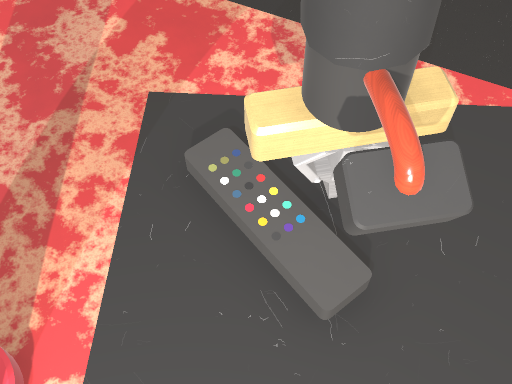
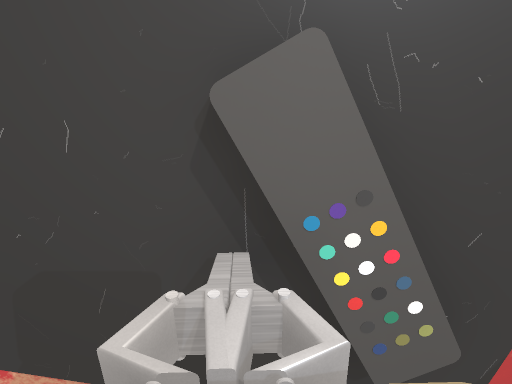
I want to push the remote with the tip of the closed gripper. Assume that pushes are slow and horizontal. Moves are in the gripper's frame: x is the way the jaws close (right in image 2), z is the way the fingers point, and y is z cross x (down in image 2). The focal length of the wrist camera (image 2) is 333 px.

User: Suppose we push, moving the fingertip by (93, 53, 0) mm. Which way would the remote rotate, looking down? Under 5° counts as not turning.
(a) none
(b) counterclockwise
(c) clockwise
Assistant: b
